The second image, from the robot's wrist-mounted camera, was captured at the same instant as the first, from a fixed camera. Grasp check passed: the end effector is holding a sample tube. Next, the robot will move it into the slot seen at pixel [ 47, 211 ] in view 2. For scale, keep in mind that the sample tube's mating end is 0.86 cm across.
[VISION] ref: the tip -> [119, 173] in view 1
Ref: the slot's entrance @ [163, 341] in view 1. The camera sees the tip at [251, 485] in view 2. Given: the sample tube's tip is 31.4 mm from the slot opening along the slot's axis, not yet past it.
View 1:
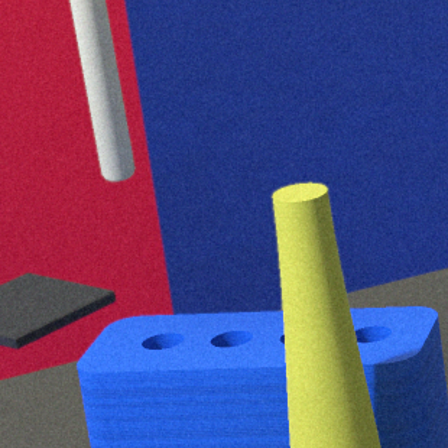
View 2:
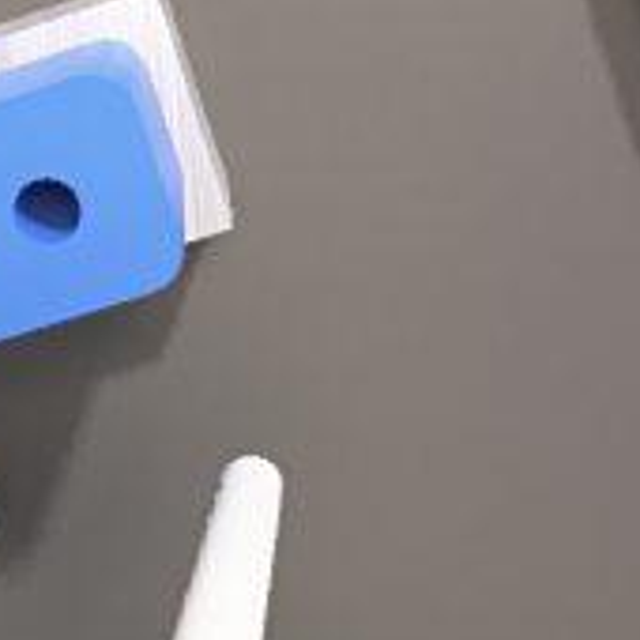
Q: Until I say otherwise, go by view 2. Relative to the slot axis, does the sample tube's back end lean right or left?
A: left
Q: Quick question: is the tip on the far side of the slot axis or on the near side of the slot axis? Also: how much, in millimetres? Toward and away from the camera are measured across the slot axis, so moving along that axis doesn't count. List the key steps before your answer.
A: View 2: tip at [251, 485], slot at [47, 211]
View 1: tip at [119, 173], slot at [163, 341]
Let g be the gap along the axis, d the offset away from view 2's camera, and s the offset to the right in view 2
s ≈ 33.6 mm
In view 2 it looks 24.1 mm out along the axis: 0.26 g + 0.92 d - 0.29 s = 24.1
In view 1 it looks 45.1 mm out along the axis: 0.93 g + 0.26 d + 0.26 s = 45.1
Solving: g = 31.3 mm, d = 27.9 mm
=> far side, 27.9 mm
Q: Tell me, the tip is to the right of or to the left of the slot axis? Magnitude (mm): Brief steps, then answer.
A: Tip at [251, 485], slot at [47, 211]
Gap along the axis ≈ 31.4 mm
Pushed straight in, it lands at [243, 400]
Its miss has a component of 213.9 px right
Scale that way ≈ 6.37 px/mm
Offset = 213.9 / 6.37 = 33.6 mm
=> right, 33.6 mm
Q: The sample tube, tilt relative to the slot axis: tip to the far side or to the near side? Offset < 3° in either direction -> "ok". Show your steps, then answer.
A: If it were straight, the sample tube would be seen about 26° from end-on
It's seen about 17° from end-on
Its back end leans 26 - 17 = 9° to the near side, so its tip points to the far side
=> far side
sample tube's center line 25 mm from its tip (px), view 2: [238, 544]
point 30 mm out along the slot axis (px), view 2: [24, 266]
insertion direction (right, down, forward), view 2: [0.00, -0.28, 0.96]
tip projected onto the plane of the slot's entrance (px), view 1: [136, 285]
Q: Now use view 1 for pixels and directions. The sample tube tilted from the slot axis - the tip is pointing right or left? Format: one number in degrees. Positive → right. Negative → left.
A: 1
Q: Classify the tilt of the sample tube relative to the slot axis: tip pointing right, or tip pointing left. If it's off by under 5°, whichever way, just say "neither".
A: neither
